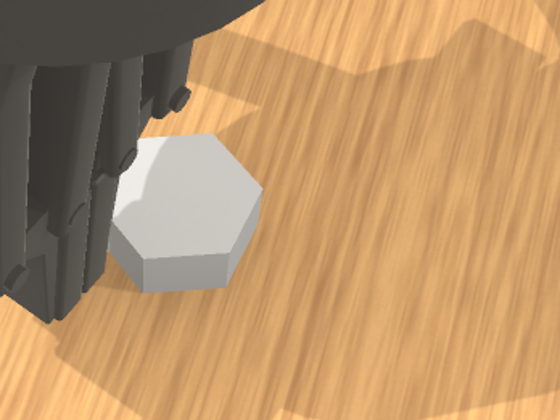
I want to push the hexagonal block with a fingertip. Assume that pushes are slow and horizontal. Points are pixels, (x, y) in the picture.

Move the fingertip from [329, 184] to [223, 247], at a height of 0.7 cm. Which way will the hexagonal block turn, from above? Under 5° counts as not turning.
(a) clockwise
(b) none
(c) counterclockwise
a

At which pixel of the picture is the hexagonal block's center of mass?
[177, 212]
